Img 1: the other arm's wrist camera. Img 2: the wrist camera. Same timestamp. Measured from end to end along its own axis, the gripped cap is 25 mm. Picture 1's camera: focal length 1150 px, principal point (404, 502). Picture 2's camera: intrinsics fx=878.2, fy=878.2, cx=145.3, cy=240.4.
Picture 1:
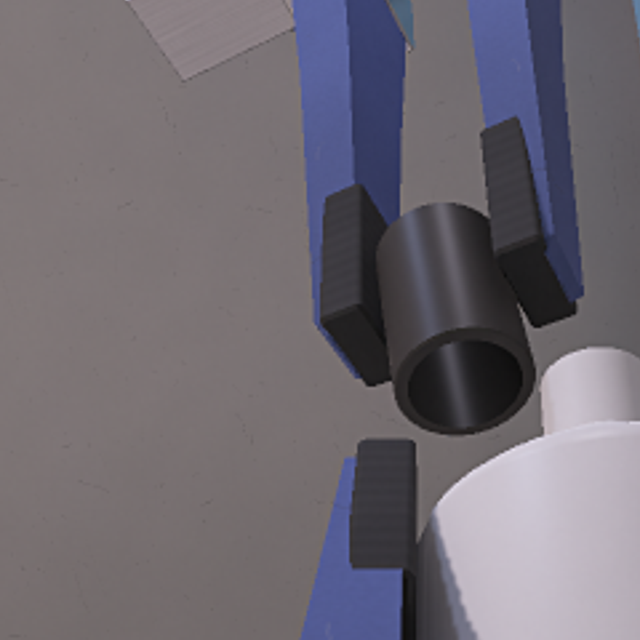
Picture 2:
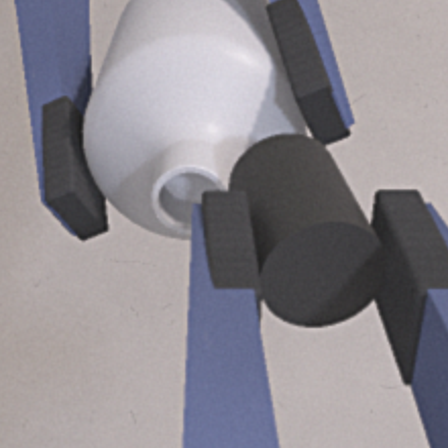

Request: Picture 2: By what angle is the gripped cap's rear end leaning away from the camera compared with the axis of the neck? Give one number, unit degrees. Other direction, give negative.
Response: +4
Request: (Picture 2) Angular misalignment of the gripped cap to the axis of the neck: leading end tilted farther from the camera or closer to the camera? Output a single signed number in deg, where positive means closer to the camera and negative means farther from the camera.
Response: +4
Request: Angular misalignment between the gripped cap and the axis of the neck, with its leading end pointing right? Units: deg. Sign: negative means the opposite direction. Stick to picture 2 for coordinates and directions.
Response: -9
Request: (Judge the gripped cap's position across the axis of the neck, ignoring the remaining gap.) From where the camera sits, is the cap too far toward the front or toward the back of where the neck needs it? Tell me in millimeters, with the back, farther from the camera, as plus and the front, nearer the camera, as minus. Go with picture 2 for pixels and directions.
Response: -3.5 mm
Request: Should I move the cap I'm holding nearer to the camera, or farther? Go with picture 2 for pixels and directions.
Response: I should move it farther.
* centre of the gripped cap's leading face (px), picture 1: (465, 385)
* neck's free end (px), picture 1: (594, 383)
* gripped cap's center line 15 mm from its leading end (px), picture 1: (448, 305)
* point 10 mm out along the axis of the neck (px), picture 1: (587, 319)
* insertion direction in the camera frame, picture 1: [-0.01, 0.81, -0.58]
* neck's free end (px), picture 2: (189, 201)
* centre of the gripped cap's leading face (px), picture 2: (282, 181)
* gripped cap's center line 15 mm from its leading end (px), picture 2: (305, 234)
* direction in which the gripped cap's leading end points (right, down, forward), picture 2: [-0.08, -0.54, 0.84]
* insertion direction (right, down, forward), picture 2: [0.07, -0.49, 0.87]
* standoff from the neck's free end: 1.4 mm
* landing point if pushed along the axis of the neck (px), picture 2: (281, 177)
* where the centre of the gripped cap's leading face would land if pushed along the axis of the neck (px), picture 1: (465, 395)
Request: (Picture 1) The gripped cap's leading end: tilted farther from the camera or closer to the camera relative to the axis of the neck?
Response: closer
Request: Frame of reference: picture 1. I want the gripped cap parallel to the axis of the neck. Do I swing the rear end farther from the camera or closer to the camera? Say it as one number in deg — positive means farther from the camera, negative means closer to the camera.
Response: -6
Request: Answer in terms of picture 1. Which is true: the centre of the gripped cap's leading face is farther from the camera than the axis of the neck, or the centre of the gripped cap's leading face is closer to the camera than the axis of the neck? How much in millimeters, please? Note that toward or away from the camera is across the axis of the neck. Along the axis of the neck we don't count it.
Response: 0.2 mm farther
